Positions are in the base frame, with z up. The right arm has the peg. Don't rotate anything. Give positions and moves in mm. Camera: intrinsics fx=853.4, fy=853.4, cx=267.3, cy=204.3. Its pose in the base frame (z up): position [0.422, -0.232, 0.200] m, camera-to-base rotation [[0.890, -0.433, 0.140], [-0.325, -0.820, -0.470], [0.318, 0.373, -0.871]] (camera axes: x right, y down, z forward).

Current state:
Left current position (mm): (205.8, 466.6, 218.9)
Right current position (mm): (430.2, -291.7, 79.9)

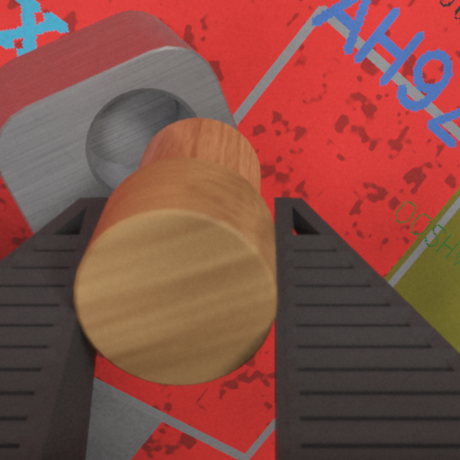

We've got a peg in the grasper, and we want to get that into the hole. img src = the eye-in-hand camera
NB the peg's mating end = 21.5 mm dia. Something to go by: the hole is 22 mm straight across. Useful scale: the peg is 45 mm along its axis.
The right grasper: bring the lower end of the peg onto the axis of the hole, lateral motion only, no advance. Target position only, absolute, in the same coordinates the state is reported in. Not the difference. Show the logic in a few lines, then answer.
Now at (430.2, -291.7, 79.9)
Move by (-5.6, 0.6, 0.0)
x: 430.2 - 5.6 = 424.6
y: -291.7 + 0.6 = -291.1
z: 79.9 + 0.0 = 79.9
So: (424.6, -291.1, 79.9)
